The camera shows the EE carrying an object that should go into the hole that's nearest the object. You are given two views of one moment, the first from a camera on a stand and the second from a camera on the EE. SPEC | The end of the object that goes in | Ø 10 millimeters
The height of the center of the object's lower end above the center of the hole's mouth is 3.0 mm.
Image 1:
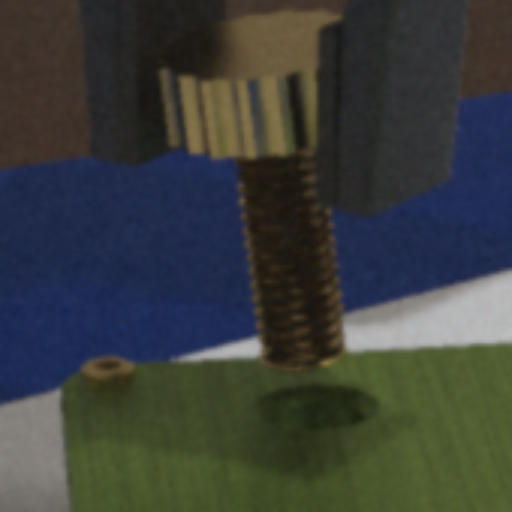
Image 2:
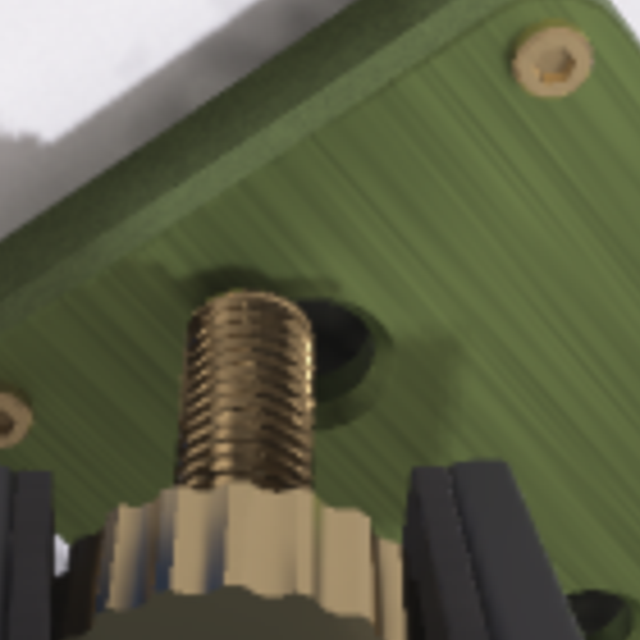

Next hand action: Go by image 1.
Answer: Swing the object's back end 5° to the right, pivoting on its leading end. Shift the object 1.2 mm to the right and 7.4 mm toward the viewer. Then push it straight in.
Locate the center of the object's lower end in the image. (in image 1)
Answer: (304, 357)
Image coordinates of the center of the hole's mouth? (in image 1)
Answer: (316, 407)
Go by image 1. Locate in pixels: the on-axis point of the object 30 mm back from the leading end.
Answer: (272, 100)
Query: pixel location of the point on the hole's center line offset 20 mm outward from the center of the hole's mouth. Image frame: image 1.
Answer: (312, 233)
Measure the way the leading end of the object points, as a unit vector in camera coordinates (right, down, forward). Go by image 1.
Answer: [0.13, 0.90, 0.42]
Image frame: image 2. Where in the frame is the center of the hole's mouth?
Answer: (309, 366)
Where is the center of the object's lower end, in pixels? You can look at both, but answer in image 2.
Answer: (249, 335)
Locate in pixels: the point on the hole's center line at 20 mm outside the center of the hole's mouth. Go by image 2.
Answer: (329, 537)
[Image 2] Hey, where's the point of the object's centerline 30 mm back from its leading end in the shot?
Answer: (236, 634)
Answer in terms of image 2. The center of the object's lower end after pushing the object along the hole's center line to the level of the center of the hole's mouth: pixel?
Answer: (247, 312)
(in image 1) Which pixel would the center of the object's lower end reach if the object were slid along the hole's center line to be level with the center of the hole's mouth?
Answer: (305, 383)
